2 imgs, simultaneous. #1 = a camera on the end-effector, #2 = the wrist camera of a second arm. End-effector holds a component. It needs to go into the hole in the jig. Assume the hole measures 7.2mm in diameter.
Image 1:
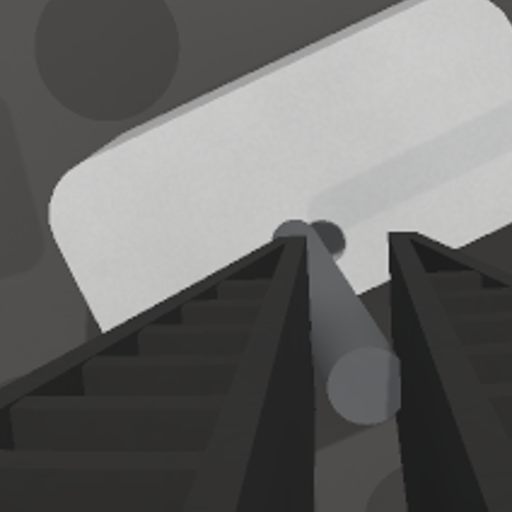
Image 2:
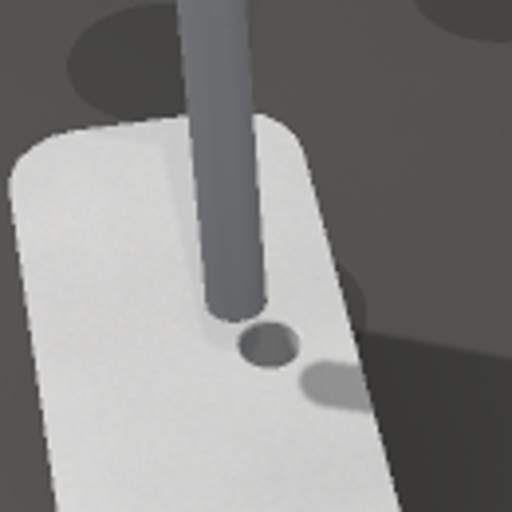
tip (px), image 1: [294, 242]
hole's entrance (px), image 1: [322, 244]
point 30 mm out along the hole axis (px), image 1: [319, 295]
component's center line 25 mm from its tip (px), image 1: [311, 275]
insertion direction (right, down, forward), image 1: [-0.06, -0.04, 1.00]
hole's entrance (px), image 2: [270, 343]
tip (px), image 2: [236, 302]
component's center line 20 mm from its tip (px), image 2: [224, 157]
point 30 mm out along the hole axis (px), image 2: [261, 154]
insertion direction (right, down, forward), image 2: [-0.01, 0.63, 0.78]
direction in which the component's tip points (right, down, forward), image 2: [0.02, 0.72, 0.69]
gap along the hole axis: 1.0 cm
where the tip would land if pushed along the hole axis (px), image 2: [240, 363]
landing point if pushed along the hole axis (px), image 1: [297, 228]
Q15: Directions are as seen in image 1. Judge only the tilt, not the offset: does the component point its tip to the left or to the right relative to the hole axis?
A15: left
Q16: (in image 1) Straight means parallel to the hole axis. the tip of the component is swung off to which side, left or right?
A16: left
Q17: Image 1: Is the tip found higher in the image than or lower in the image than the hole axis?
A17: higher
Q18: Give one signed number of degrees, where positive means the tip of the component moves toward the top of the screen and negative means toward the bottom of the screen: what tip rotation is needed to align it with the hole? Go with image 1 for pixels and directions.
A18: 3
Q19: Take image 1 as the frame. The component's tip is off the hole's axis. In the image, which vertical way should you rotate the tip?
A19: Up
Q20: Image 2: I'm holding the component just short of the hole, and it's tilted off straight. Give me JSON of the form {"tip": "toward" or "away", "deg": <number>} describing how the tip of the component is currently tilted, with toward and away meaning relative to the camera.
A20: {"tip": "toward", "deg": 7}
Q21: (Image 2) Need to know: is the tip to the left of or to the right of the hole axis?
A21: left
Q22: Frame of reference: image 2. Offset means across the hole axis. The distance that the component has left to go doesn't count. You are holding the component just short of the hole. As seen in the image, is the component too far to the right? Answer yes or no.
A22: No
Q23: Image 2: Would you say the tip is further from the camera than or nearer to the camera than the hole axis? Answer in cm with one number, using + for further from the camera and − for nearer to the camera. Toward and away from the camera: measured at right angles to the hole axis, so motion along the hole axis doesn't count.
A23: -0.3
